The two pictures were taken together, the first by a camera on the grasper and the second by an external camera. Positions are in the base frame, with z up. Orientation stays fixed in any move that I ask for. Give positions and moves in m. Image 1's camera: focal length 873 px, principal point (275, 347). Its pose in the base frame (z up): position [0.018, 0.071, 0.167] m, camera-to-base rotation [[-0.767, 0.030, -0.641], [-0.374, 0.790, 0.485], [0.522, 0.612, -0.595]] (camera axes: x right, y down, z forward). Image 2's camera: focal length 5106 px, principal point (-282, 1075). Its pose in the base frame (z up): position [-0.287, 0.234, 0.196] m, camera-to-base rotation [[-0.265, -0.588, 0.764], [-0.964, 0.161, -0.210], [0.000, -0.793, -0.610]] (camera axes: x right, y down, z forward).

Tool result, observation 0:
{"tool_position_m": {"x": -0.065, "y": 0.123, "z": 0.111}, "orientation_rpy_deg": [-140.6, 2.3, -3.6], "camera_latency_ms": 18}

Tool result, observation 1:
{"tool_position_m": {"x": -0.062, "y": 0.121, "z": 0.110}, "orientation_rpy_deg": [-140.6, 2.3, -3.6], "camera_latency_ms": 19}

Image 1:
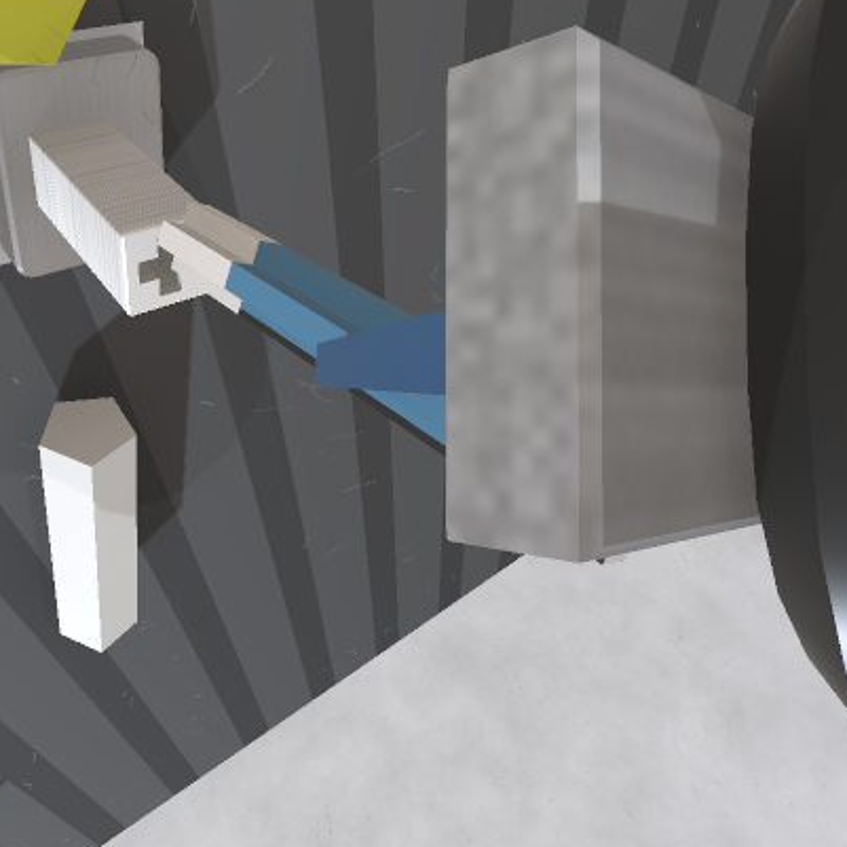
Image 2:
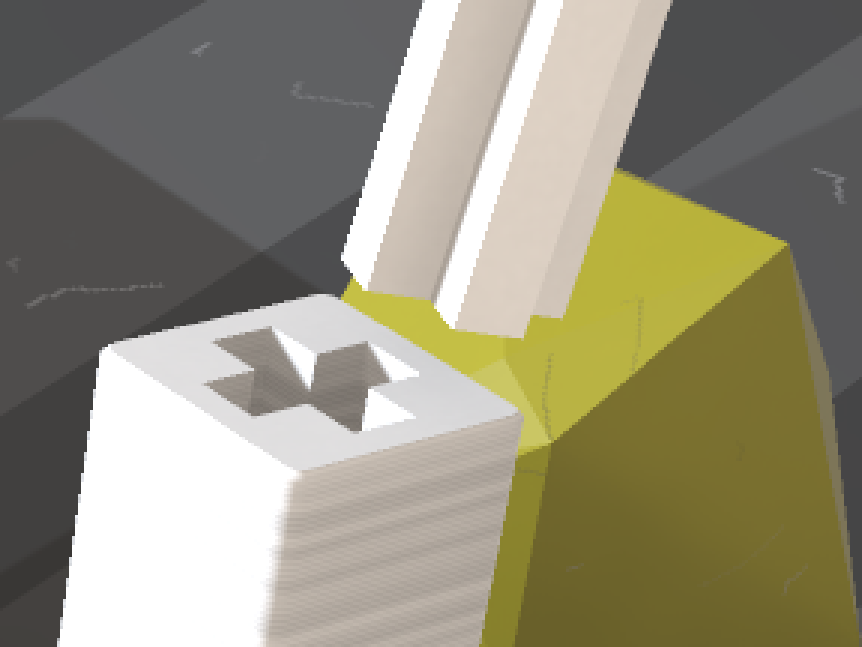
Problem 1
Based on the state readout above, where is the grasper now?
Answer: {"x": -0.062, "y": 0.121, "z": 0.110}
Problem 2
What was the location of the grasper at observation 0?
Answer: {"x": -0.065, "y": 0.123, "z": 0.111}
